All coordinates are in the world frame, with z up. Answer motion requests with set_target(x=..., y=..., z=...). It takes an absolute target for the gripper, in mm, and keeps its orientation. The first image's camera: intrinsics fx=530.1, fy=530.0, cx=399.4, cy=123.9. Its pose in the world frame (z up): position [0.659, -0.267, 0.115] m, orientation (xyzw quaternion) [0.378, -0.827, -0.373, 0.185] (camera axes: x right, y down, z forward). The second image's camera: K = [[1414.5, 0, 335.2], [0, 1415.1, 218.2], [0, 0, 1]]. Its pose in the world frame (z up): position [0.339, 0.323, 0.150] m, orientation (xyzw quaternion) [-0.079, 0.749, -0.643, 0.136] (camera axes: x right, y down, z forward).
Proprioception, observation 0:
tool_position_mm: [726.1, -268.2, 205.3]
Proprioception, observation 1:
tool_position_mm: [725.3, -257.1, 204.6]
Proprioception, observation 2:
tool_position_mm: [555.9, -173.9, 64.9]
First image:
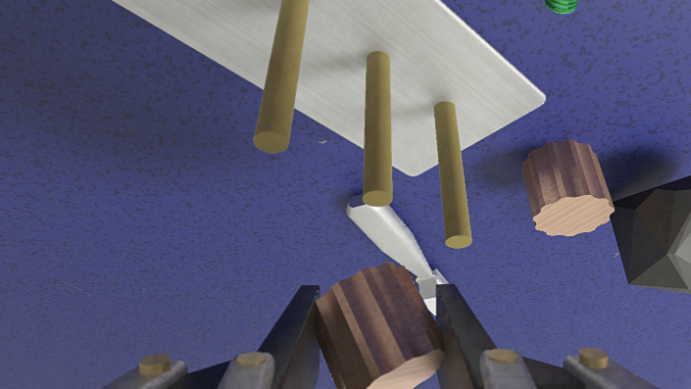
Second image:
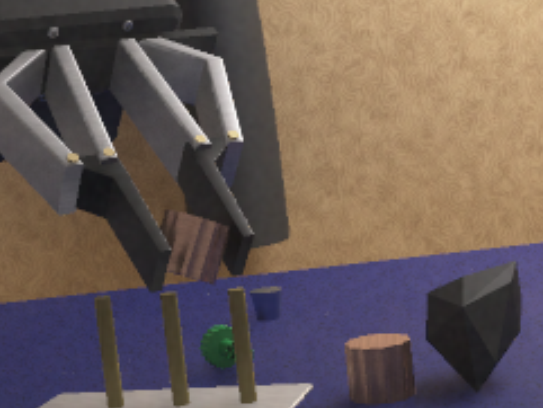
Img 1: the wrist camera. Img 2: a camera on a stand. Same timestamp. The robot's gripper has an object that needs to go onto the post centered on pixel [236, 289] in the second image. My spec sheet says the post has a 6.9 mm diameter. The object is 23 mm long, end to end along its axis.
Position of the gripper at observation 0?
[726.1, -268.2, 205.3]

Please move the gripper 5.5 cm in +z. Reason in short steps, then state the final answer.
Now at [555.9, -173.9, 64.9]
Move by [0.0, 0.0, 55.0]
x: 555.9 + 0.0 = 555.9
y: -173.9 + 0.0 = -173.9
z: 64.9 + 55.0 = 119.9
Answer: set_target(x=555.9, y=-173.9, z=119.9)
